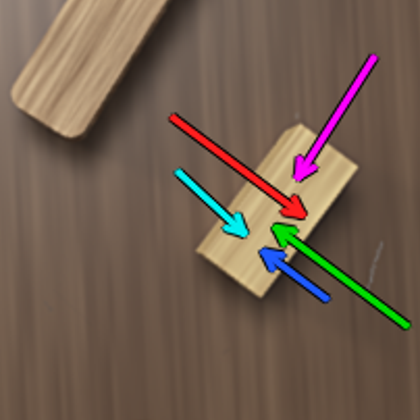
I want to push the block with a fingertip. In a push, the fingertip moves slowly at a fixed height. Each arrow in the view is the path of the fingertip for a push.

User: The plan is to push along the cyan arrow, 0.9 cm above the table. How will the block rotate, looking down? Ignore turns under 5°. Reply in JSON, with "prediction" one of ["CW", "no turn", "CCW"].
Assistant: {"prediction": "CCW"}
